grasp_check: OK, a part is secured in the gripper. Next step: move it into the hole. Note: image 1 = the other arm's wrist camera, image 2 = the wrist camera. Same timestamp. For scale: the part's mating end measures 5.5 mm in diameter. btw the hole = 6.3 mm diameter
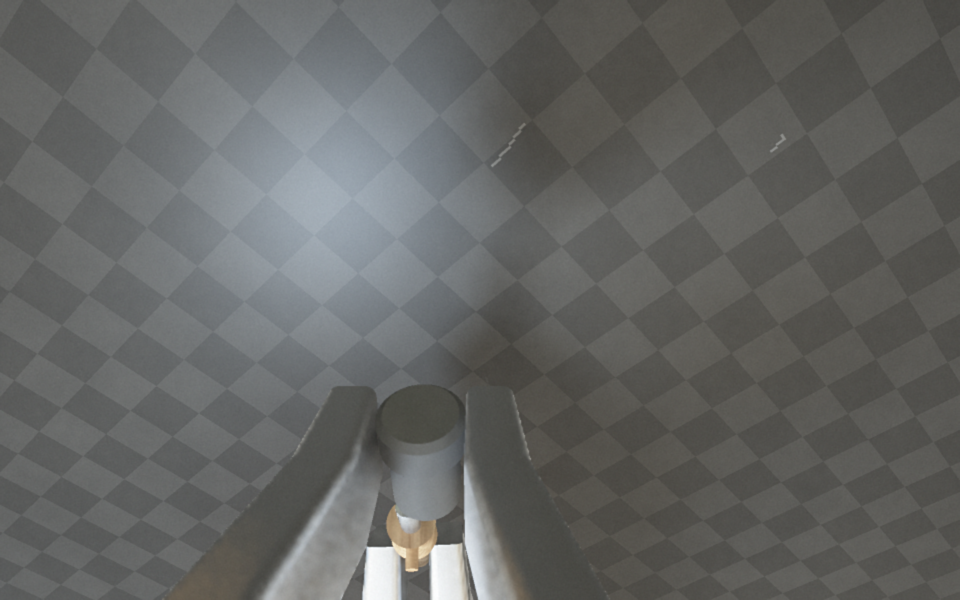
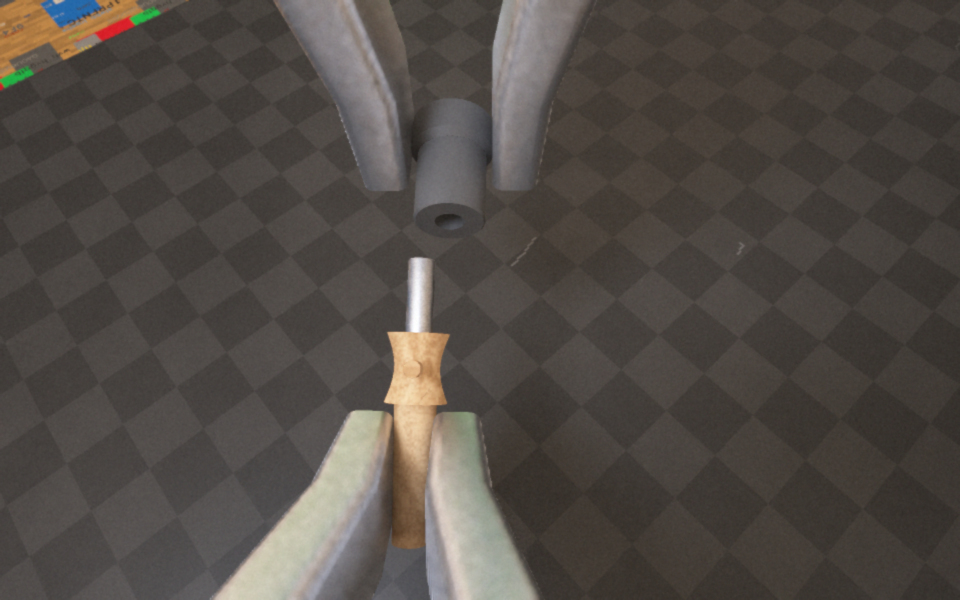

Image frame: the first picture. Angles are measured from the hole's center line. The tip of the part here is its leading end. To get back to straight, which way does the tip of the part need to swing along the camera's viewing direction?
Away from the camera

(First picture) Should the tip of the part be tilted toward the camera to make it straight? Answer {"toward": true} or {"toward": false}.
{"toward": false}

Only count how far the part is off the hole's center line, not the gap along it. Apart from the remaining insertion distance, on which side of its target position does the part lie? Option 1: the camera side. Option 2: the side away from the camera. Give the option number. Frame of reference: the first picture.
2

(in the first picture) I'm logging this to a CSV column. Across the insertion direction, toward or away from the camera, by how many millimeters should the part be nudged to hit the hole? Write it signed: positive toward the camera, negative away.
2.4

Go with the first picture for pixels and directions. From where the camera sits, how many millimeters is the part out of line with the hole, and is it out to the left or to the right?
5.1 mm, to the left
